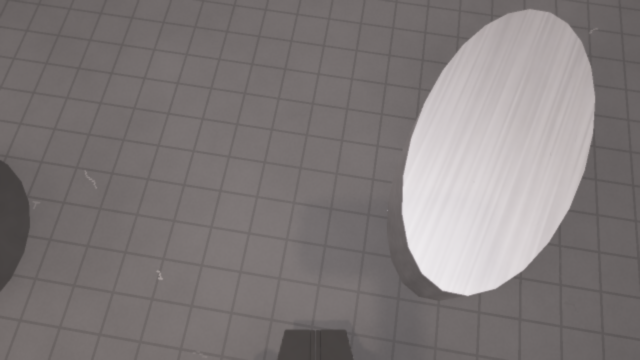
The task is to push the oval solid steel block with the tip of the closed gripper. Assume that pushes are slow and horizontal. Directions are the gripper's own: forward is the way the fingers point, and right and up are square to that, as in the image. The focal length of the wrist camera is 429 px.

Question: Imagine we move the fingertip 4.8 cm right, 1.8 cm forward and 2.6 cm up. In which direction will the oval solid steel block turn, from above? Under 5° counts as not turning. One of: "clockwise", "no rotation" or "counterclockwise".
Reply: counterclockwise
